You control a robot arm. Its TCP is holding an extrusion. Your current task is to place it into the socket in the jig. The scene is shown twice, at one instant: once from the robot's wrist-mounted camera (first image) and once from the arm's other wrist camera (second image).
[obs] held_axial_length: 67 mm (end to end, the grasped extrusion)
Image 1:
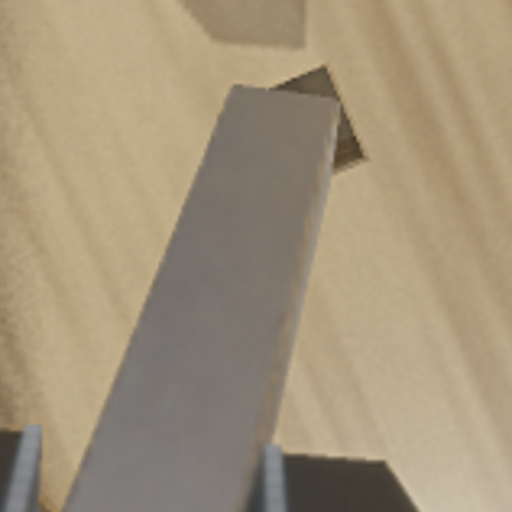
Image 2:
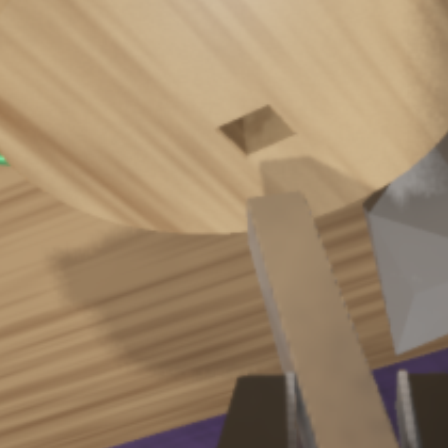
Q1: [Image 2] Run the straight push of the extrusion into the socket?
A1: Not yet. Tilt the extrusion's tail end 6 degrees to the left and 22 degrees away from the viewer, pivoting on its tip. Twist it 30 degrees anticlockwise, as seen from its tail end. Shift the extrusion 1.2 mm to the left and 1.6 mm toward the viewer. Then push it straight in.
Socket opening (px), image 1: (298,131)
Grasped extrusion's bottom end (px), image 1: (280,139)
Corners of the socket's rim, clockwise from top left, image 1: (232,104), (325,64), (364,157), (271,195)
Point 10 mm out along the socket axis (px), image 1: (295,144)
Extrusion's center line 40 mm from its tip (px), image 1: (188,440)
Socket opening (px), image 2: (257,132)
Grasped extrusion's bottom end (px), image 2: (276,218)
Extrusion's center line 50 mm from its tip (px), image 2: (344,433)
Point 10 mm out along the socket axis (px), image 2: (263,177)
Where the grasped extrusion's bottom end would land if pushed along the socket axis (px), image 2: (264,137)
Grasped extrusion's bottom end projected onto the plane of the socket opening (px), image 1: (286,115)
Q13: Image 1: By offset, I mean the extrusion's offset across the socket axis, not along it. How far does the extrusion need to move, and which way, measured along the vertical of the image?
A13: 1.6 mm toward the bottom
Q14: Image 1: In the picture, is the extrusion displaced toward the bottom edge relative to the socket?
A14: No
